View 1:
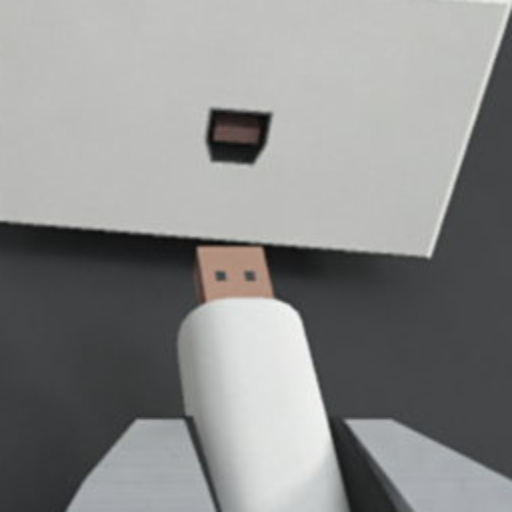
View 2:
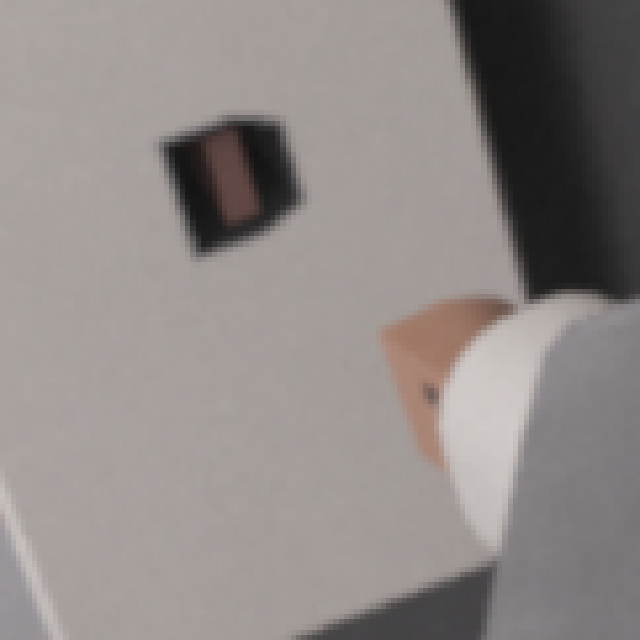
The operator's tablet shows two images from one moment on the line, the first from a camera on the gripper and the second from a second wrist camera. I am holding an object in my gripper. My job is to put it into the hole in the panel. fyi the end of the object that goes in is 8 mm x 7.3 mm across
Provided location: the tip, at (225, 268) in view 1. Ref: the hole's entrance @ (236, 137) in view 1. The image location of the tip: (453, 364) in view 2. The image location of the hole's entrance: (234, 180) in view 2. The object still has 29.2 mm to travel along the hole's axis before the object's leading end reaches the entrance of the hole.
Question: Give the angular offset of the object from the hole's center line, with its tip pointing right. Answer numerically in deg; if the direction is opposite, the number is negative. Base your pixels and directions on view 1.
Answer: -3
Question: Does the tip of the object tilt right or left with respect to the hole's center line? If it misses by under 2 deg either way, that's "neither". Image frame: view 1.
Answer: left
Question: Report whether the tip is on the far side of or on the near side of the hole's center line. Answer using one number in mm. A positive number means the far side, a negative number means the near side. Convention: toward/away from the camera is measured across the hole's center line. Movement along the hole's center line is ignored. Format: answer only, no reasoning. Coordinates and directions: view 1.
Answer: 4.2
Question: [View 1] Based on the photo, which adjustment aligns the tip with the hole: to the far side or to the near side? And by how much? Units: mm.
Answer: near side, 4.2 mm
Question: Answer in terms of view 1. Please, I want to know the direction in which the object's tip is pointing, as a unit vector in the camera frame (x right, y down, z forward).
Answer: [0.00, -0.72, 0.69]
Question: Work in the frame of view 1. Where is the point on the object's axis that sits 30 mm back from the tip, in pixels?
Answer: (260, 454)
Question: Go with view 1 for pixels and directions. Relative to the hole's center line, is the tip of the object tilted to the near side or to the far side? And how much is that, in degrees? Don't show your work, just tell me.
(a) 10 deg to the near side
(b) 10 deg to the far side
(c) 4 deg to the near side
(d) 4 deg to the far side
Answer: a
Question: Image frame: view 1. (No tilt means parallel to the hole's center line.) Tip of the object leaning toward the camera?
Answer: Yes
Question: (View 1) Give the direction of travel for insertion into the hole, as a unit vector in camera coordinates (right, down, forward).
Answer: [0.09, -0.60, 0.80]
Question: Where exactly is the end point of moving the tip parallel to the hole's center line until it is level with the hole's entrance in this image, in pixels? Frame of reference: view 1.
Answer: (214, 167)
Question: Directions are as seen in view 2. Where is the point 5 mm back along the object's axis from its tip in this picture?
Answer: (492, 389)
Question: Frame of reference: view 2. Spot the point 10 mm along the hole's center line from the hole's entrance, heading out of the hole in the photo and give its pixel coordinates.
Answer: (272, 234)
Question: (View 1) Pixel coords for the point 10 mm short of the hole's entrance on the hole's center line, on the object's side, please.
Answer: (241, 166)
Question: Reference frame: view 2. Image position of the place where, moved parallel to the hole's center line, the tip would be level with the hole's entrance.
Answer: (314, 188)
